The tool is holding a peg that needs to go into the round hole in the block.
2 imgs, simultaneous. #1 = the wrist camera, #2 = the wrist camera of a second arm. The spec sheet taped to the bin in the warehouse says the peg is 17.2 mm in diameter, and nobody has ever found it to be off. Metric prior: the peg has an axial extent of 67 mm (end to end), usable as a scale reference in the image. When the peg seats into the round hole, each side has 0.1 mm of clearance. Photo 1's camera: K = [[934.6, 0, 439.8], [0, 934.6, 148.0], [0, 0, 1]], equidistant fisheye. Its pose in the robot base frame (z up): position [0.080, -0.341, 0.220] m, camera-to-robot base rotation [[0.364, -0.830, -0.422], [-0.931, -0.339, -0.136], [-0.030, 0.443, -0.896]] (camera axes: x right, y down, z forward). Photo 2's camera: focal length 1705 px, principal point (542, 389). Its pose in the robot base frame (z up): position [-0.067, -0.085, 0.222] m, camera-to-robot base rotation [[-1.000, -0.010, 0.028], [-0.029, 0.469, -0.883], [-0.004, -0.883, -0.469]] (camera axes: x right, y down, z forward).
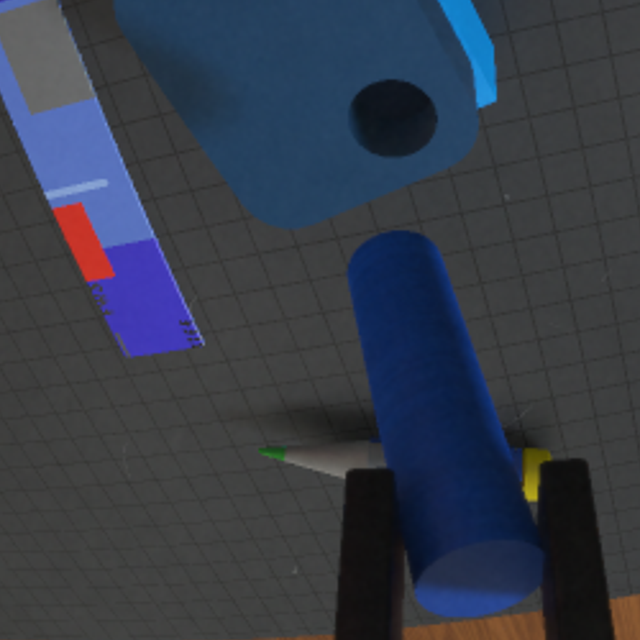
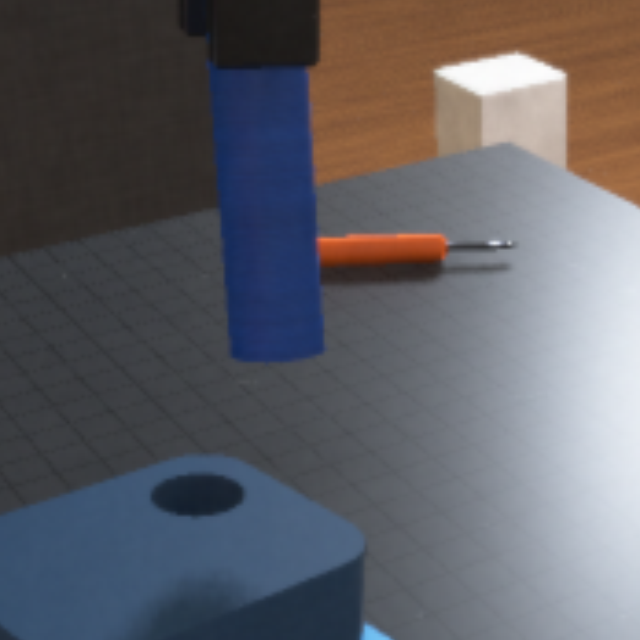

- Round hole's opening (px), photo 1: (392, 119)
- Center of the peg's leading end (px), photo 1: (395, 270)
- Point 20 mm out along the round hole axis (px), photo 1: (388, 176)
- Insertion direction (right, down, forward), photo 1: [-0.01, -0.52, 0.85]
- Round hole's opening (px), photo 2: (198, 494)
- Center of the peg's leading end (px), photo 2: (277, 352)
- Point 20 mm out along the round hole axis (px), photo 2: (196, 397)
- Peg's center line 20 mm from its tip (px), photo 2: (270, 244)
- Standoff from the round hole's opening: 0.027 m
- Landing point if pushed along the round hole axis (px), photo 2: (277, 484)
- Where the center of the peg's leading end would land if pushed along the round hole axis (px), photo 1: (398, 184)
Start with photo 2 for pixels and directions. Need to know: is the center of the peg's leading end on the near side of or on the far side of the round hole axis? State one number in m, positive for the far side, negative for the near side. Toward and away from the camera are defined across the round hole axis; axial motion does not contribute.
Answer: 0.004
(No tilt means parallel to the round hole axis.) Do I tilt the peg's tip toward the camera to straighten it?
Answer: No.
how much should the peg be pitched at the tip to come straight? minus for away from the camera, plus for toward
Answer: -10°
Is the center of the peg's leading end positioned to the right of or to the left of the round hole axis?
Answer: Right
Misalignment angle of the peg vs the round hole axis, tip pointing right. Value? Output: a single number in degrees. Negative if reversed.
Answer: 3
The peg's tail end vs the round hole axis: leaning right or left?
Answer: Left
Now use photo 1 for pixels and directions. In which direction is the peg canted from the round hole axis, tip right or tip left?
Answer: Left
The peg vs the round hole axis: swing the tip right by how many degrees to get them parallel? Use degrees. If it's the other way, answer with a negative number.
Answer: 11
